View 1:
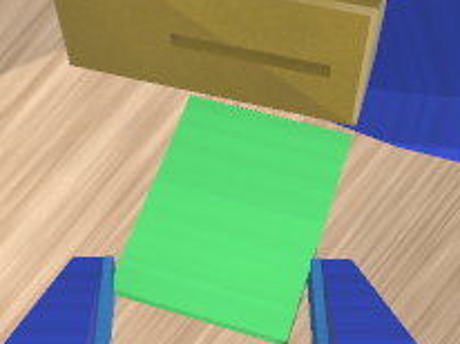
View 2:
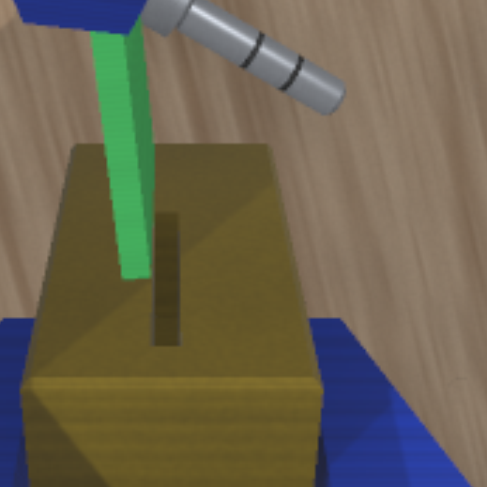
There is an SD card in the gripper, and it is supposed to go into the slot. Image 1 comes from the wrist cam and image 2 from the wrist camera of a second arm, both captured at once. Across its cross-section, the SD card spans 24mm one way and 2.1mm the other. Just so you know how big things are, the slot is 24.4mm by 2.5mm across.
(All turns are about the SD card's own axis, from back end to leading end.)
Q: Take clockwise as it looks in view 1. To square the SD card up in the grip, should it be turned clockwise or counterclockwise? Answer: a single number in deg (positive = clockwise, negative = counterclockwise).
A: 3.7
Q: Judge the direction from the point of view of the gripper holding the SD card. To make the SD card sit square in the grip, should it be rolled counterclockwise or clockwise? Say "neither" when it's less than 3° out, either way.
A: Clockwise
